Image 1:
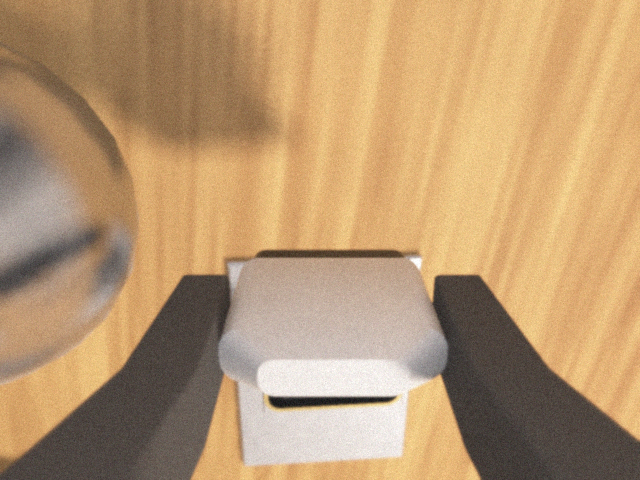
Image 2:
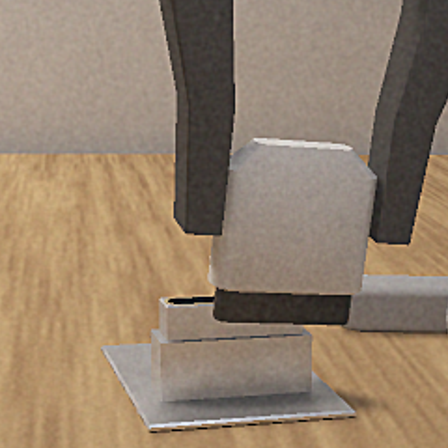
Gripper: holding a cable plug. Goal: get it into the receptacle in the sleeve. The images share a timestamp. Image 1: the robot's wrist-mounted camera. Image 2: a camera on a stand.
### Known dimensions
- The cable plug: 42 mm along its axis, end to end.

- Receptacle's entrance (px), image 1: x=333, y=395
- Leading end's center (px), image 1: x=329, y=263
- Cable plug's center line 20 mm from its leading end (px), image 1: x=331, y=308
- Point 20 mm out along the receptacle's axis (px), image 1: x=342, y=457
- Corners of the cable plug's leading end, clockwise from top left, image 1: x=253, y=249, x=405, y=249, x=404, y=276, x=254, y=276
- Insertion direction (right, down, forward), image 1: [-0.08, -0.46, 0.88]
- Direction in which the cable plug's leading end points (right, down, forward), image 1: [0.00, -0.37, 0.93]
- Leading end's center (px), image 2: x=281, y=319
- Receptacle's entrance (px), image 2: x=231, y=298
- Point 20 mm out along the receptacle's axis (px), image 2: x=231, y=222
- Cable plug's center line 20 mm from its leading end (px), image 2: x=291, y=236
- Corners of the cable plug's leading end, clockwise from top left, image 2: x=210, y=313, x=342, y=317, x=350, y=326, x=216, y=322
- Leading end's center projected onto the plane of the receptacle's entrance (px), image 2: x=280, y=337
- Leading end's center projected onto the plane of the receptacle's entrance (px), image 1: x=327, y=253
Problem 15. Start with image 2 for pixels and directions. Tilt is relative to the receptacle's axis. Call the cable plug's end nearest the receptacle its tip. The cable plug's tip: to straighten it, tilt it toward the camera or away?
Toward, by 4°.
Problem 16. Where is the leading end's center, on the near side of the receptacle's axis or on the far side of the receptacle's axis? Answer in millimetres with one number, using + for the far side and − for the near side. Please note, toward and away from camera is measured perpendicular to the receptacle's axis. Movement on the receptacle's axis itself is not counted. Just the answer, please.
-39.2
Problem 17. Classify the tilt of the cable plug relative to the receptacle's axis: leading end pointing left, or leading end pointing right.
Left
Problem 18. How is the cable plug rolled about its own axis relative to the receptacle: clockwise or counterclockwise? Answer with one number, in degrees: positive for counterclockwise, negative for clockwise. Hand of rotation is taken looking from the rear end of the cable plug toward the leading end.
0
